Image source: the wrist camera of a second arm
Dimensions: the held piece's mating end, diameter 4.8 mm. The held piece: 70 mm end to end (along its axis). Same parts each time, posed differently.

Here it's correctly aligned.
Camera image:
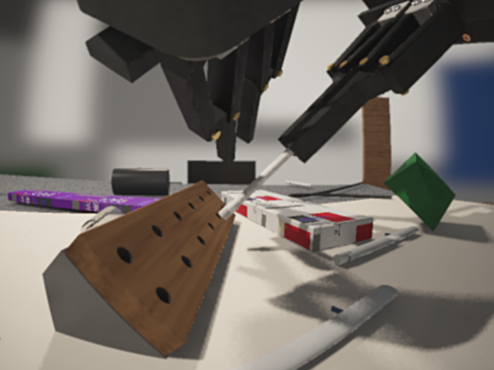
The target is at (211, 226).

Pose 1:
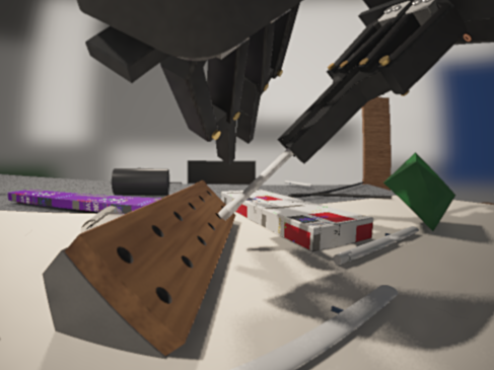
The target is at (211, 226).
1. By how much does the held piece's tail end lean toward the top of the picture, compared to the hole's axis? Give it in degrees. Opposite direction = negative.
0

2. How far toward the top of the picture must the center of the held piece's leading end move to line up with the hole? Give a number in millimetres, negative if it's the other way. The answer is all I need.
0.0

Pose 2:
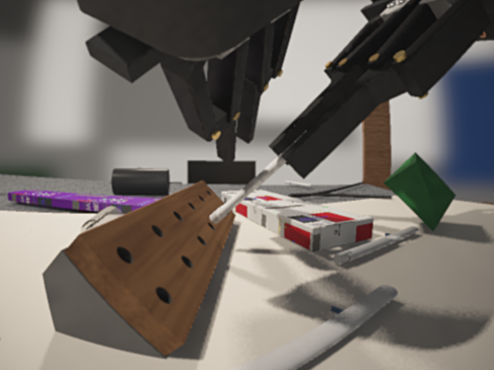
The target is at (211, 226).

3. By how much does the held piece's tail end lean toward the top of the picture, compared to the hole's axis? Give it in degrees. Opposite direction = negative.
-2

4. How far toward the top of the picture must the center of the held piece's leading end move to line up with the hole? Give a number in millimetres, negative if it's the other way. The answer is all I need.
-1.7

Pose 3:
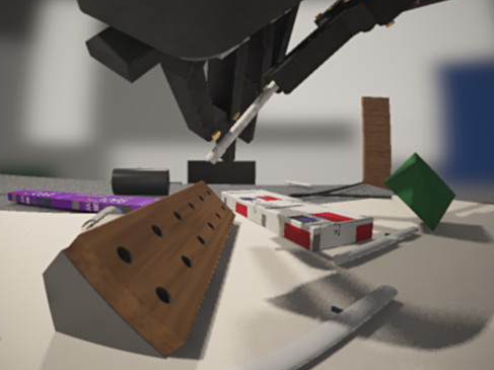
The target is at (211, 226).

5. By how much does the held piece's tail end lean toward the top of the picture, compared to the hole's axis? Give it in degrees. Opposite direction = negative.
5

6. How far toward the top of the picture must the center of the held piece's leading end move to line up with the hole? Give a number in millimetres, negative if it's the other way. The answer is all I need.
-21.6

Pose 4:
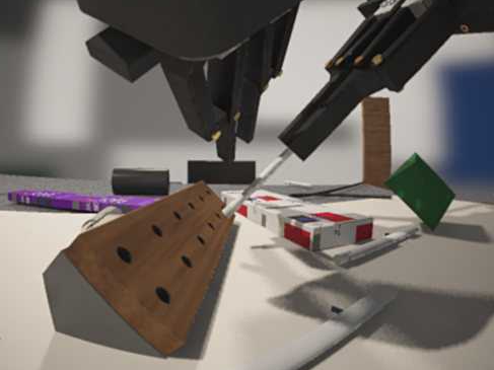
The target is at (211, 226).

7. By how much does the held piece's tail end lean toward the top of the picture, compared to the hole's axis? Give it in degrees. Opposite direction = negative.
1

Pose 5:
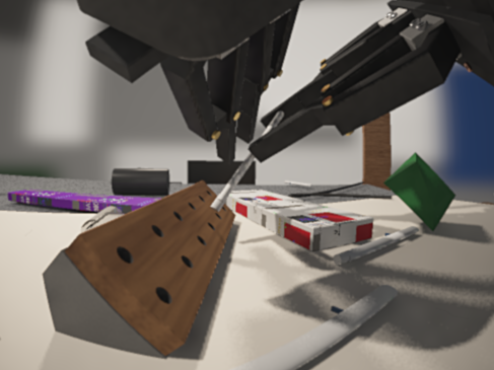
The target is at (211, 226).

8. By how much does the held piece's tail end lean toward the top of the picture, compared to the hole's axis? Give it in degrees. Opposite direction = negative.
12

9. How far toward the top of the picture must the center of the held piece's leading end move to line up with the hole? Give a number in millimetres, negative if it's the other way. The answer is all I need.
-5.0

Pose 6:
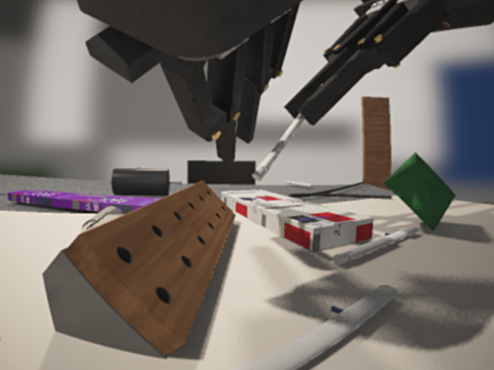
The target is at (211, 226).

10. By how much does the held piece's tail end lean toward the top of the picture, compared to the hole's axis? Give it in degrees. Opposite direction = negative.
8

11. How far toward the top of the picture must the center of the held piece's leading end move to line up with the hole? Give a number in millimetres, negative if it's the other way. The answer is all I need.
-2.1

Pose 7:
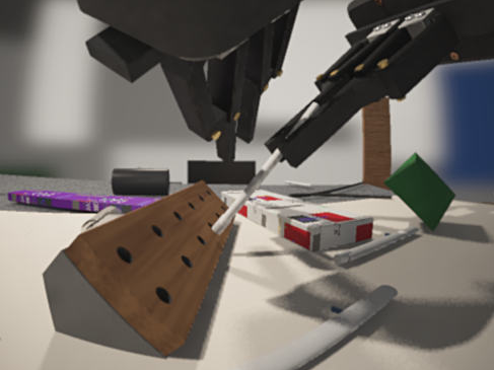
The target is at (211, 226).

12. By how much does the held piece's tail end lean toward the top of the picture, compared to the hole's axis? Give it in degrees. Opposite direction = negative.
7

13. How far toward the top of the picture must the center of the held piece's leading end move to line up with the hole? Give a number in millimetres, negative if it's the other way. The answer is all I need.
3.0
